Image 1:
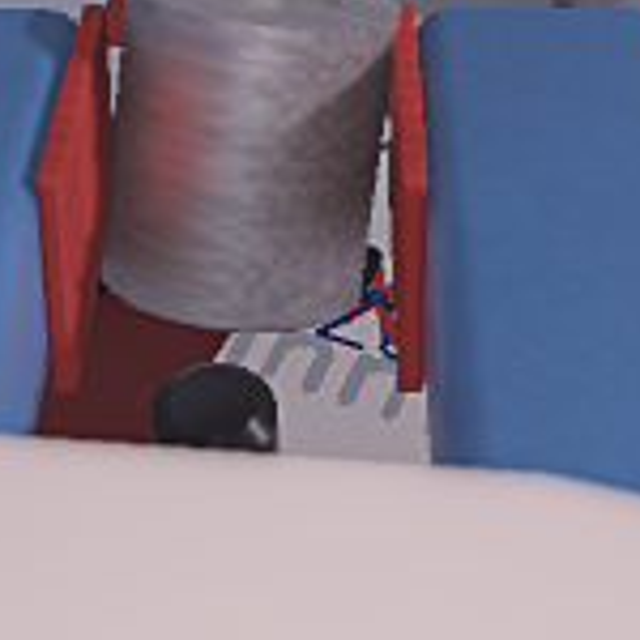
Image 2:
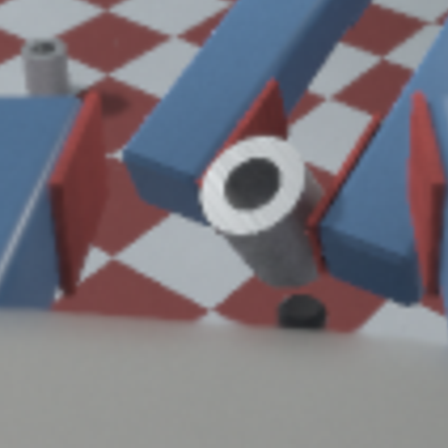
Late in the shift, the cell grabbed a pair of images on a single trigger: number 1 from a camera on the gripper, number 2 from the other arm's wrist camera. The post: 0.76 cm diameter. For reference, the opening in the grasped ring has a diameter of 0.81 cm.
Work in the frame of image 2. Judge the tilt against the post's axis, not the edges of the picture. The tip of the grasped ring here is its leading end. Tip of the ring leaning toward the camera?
No

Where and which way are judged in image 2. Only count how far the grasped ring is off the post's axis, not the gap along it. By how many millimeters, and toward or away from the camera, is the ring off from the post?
1 mm away from the camera.

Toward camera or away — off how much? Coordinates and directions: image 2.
1 mm away from the camera.

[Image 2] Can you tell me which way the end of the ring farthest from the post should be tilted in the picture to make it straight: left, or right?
Right

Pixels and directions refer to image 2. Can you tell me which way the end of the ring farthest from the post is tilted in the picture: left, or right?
Left

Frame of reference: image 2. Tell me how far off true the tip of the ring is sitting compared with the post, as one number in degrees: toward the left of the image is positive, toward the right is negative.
-20°

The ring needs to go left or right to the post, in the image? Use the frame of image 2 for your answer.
Right

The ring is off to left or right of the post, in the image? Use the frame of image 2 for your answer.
Left

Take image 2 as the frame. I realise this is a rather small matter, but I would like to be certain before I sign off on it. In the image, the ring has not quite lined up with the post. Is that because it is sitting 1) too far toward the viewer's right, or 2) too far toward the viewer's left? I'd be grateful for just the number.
2
